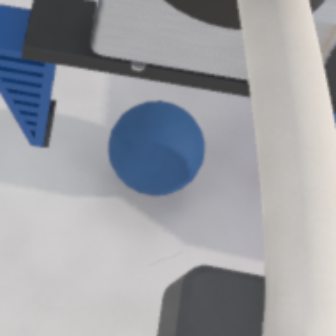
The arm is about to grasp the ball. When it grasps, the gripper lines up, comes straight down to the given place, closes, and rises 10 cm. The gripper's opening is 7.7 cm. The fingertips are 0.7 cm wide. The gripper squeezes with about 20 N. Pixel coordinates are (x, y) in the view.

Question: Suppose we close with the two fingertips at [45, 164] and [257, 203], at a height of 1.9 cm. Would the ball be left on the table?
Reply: Yes.
